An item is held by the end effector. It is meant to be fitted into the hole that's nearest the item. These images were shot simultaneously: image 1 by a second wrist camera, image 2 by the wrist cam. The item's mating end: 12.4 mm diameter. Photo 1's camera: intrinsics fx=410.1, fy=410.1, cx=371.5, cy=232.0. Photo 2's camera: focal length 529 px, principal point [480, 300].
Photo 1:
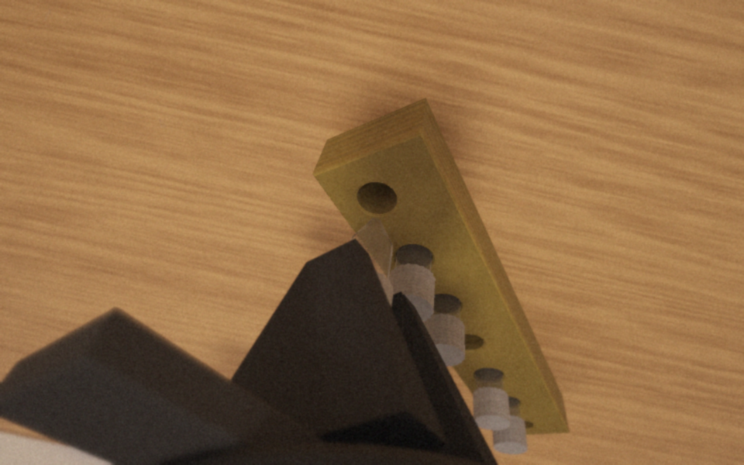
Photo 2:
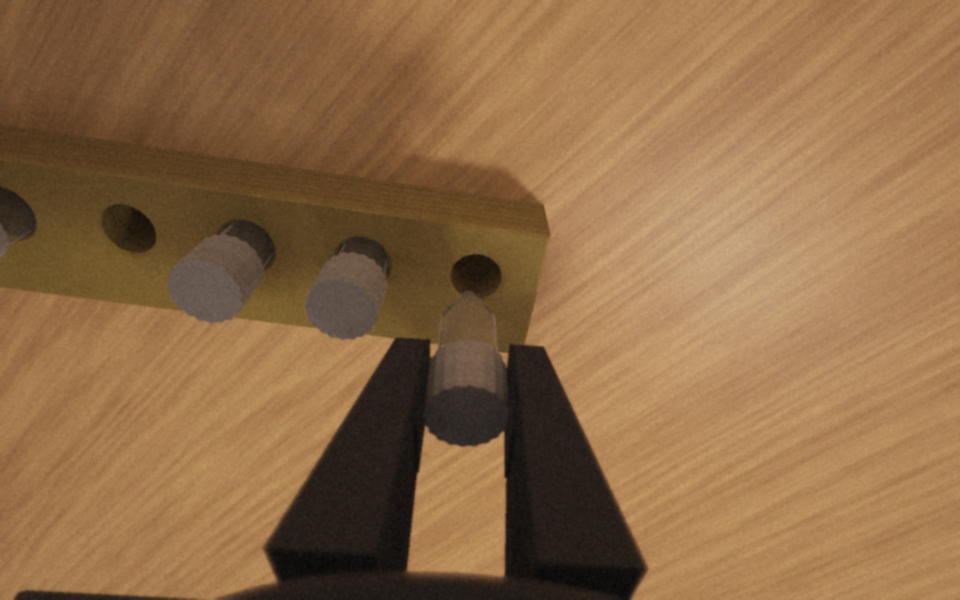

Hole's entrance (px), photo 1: [376, 200]
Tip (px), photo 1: [375, 221]
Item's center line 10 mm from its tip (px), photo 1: [371, 243]
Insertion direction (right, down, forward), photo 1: [0.14, -0.69, 0.71]
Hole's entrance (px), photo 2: [475, 278]
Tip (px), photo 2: [468, 296]
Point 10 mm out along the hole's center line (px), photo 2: [474, 299]
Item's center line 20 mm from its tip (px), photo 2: [467, 349]
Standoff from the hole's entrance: 9 mm
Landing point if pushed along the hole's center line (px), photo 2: [469, 278]
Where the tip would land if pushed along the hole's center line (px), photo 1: [379, 203]
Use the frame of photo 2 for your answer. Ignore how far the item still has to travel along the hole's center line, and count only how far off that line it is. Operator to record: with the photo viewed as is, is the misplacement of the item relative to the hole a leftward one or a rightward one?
Leftward
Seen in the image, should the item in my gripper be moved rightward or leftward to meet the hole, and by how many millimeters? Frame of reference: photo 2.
Rightward, 2 mm
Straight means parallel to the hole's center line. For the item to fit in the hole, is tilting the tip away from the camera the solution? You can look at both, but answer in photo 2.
Yes
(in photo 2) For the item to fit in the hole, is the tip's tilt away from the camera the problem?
No
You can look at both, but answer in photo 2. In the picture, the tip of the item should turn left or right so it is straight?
right
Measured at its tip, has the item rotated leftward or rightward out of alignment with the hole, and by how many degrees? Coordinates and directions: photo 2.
Leftward, 2°
